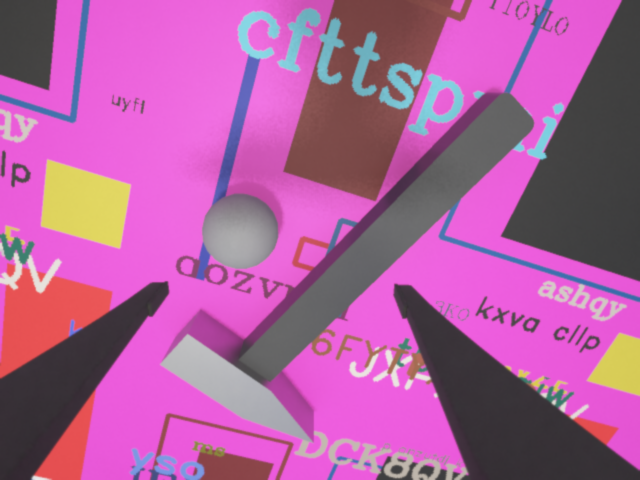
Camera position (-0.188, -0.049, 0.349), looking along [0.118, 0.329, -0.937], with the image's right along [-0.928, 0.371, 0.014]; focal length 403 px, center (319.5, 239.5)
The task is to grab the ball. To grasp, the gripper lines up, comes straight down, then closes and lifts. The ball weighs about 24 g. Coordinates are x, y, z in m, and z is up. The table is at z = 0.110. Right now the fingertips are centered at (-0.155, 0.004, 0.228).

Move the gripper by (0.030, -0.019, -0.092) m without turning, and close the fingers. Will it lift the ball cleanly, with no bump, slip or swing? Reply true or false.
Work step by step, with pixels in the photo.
Open fingertips: (160, 198) and (299, 200)
Their height above the table: 0.026 m
Way in: clear.
The fingers overlap it by 0.007 m from their tips.
They only catch its edge, so the first finger pushes it aside.
Answer: false

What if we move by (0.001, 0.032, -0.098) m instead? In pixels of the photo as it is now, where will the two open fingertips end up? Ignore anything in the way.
(250, 255) and (377, 257)

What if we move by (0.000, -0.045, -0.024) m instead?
(129, 149) and (341, 153)
